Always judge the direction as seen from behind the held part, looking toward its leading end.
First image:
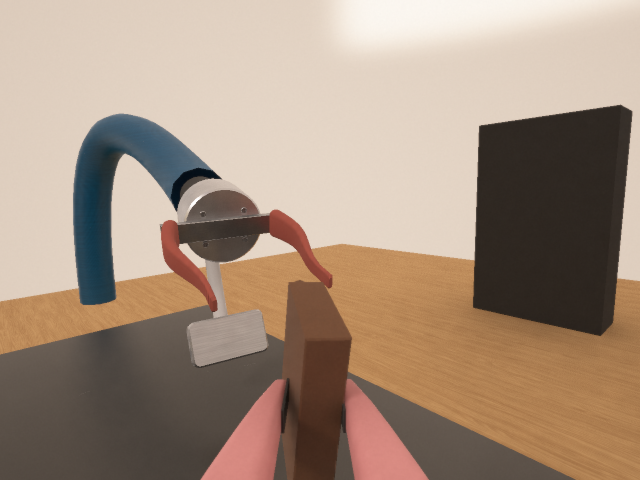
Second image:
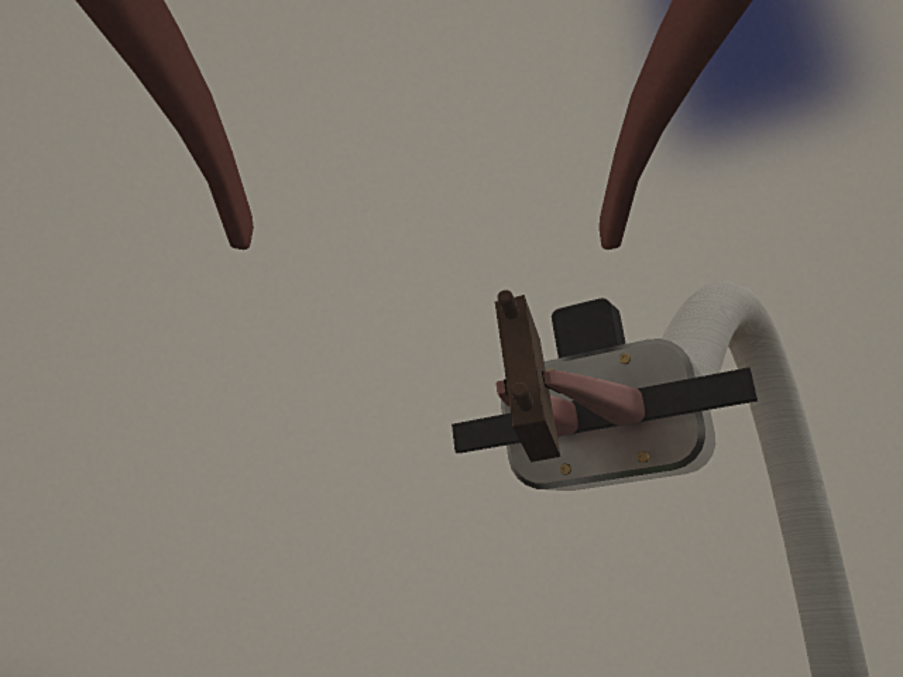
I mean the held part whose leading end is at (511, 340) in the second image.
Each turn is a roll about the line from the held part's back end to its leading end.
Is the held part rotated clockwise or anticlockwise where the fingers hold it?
clockwise
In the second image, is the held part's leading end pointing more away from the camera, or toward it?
toward
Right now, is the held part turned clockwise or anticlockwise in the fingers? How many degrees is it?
clockwise, 5 degrees
